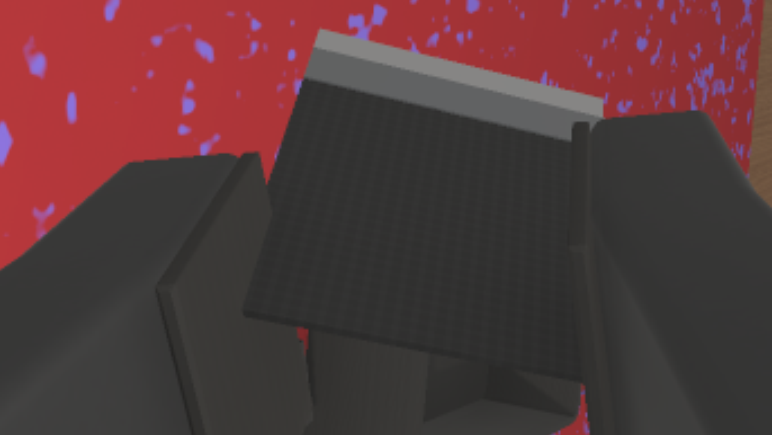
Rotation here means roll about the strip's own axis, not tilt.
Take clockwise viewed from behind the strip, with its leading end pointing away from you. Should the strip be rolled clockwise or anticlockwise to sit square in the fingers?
anticlockwise
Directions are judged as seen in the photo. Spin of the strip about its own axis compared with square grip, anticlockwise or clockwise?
clockwise
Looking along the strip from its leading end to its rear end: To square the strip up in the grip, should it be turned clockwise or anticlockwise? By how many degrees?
clockwise, 22 degrees
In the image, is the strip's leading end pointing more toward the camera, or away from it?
away
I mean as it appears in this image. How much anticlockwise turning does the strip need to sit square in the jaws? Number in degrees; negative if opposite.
22
